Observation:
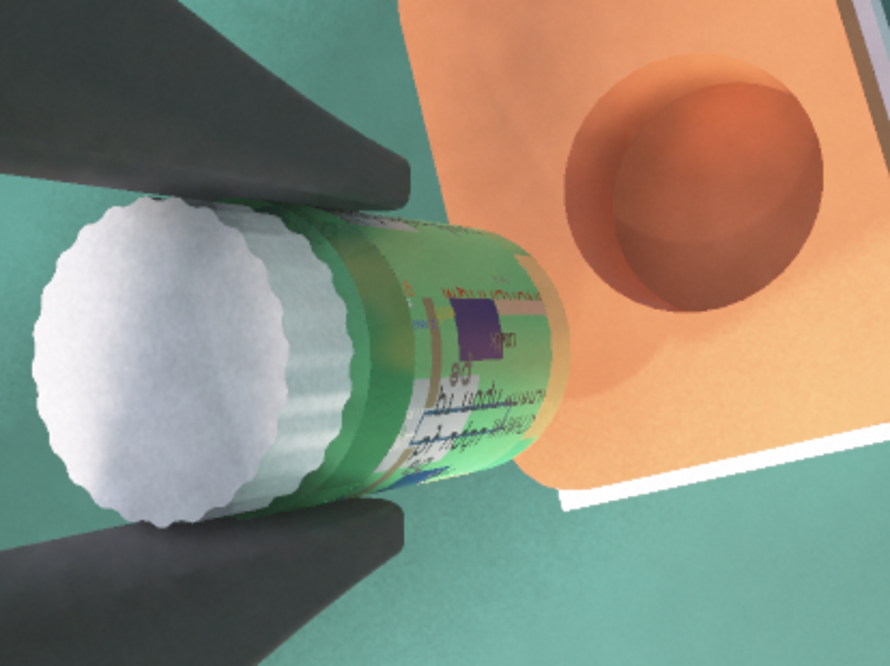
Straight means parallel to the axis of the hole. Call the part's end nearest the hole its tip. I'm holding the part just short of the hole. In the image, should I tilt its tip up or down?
Down
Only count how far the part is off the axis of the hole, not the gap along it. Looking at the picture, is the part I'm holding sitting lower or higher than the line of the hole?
lower
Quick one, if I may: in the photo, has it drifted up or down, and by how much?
Down, 31.0 mm
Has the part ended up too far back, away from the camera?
Yes
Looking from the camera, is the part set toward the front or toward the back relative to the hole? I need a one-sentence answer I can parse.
It is set toward the back.
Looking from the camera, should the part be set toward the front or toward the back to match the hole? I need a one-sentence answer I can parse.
It should be set toward the front.
